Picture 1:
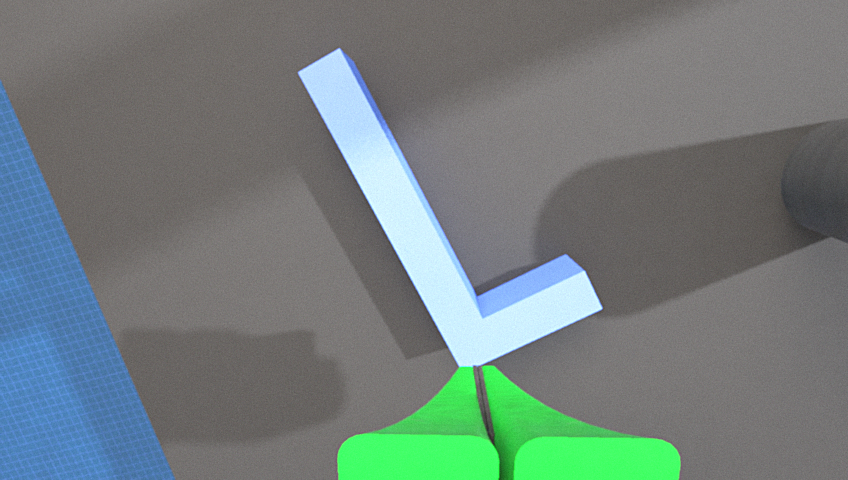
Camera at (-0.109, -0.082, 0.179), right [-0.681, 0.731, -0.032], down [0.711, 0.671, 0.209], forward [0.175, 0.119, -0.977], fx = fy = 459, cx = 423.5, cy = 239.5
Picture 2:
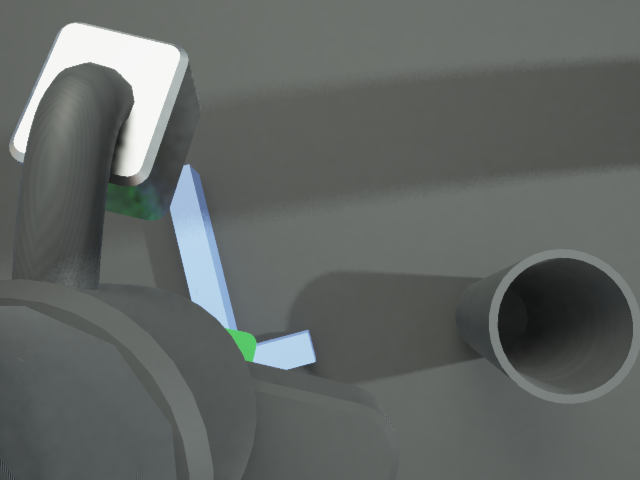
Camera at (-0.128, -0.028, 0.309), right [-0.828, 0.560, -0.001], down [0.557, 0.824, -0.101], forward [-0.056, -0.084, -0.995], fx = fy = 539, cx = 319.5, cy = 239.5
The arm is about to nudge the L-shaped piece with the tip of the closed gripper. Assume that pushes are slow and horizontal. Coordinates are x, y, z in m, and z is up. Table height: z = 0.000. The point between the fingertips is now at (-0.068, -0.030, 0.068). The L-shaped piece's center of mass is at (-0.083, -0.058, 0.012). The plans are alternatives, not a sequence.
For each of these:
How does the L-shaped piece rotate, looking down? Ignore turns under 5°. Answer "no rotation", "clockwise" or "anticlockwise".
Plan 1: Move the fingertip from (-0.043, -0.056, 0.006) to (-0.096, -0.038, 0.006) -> anticlockwise
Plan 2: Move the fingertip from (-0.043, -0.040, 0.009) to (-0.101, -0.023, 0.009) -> anticlockwise
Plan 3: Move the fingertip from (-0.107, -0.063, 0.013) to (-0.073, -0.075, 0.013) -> anticlockwise
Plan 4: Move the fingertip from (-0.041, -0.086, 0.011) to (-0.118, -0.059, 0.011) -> clockwise
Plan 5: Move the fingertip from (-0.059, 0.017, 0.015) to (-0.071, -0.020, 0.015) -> no rotation
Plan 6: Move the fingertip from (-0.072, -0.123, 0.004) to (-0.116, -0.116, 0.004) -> clockwise
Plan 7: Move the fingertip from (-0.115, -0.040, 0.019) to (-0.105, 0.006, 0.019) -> clockwise
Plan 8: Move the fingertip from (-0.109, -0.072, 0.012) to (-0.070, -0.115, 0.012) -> anticlockwise
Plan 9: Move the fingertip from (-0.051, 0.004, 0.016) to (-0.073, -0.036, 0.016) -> no rotation
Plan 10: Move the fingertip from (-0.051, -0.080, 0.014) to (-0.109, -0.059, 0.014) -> clockwise
